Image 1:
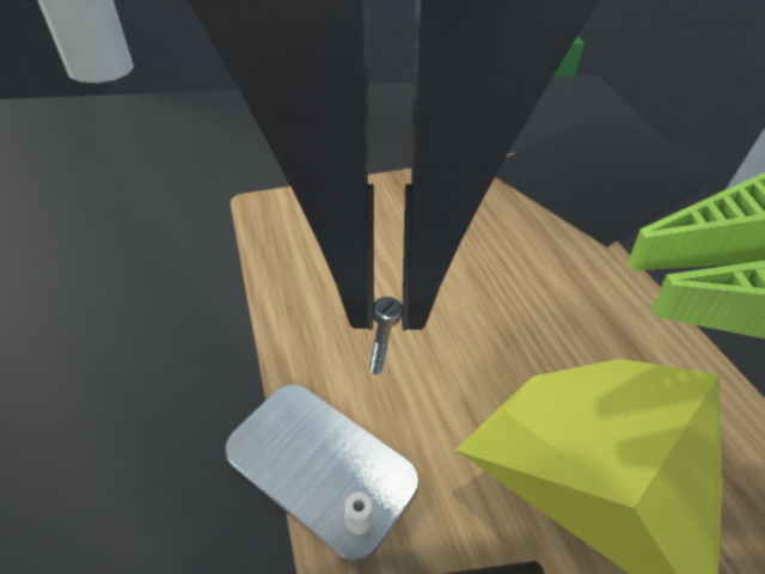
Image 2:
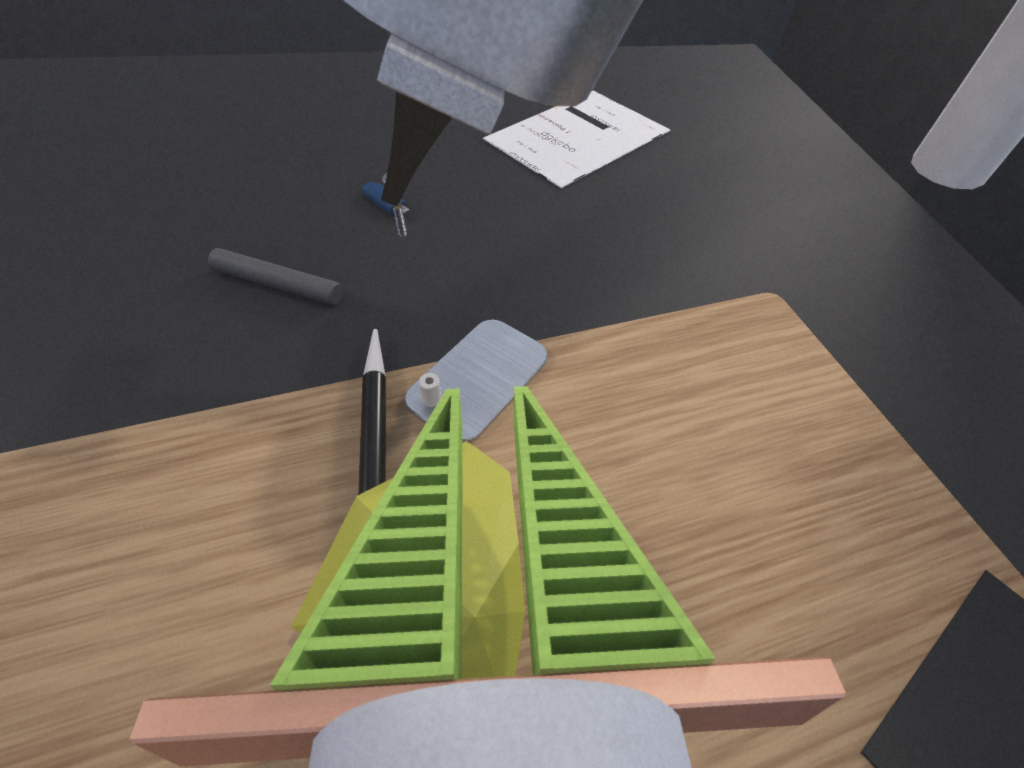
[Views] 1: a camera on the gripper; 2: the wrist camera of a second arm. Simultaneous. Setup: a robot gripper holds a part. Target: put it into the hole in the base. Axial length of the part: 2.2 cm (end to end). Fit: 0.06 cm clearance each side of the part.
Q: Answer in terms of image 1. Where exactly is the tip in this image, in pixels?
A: (375, 369)
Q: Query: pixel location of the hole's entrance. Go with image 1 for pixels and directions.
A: (359, 505)
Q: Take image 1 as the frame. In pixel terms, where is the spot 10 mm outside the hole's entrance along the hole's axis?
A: (359, 494)
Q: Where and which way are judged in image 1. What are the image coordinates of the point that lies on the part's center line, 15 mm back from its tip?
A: (383, 329)
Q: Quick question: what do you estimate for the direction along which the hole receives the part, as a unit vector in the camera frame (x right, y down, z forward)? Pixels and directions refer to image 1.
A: [-0.03, 0.69, 0.72]
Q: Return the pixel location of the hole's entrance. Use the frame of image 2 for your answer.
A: (429, 380)
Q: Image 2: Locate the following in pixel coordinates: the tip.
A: (402, 234)
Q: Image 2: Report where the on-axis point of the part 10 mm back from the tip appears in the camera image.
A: (398, 210)
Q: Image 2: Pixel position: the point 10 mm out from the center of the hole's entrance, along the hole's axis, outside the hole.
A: (427, 367)
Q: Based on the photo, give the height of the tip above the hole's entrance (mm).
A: 86.3
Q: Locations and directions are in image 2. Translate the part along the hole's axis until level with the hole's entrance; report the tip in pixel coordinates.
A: (424, 386)
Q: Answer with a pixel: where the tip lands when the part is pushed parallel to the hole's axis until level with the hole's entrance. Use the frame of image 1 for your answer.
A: (369, 511)
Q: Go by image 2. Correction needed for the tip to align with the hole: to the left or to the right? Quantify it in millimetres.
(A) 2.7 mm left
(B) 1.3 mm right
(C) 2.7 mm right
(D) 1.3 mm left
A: C
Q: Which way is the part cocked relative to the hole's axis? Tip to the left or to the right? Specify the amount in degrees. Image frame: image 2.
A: 3 degrees right
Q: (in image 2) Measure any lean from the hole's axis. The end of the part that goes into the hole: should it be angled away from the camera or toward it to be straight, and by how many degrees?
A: Toward the camera, 4°
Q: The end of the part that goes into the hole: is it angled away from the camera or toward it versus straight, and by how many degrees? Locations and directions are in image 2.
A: Away from the camera, 4°
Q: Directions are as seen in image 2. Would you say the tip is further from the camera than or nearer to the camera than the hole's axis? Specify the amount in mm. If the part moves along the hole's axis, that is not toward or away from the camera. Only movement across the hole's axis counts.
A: 3.2 mm nearer
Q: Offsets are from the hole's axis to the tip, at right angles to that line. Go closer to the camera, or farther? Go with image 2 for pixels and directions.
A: Farther.
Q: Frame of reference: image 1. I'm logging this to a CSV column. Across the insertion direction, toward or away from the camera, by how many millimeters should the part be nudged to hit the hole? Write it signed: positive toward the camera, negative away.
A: -2.1
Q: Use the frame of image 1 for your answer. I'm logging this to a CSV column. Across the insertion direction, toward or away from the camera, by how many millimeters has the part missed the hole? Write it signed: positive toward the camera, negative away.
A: 2.1
